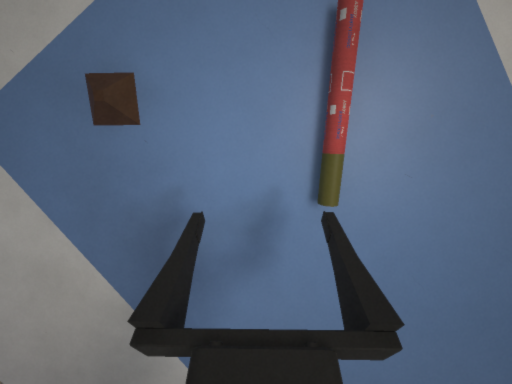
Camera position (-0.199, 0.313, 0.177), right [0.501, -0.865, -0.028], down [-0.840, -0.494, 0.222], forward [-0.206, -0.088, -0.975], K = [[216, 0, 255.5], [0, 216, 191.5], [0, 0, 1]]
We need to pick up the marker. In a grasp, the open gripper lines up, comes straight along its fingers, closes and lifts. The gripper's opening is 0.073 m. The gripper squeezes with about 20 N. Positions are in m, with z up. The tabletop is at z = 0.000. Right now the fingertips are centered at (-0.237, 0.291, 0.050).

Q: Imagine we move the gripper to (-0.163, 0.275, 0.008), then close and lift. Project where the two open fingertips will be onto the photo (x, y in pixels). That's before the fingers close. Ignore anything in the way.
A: (281, 127) and (380, 125)

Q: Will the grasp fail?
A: No
